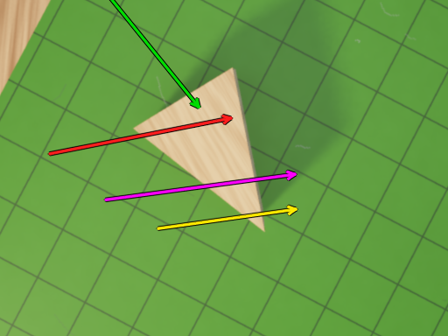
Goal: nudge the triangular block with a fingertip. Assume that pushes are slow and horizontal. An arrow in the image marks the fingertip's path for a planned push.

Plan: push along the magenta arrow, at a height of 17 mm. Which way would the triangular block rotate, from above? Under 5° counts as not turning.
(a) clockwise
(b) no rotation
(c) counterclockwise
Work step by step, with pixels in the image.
The push goes from [105, 199] to [294, 174].
In the image, it goes mostly right.
The center of mass is at [213, 138].
The push's line passes below the center of mass.
Pushing right, below the center of mass, turns it counterclockwise.
Answer: c
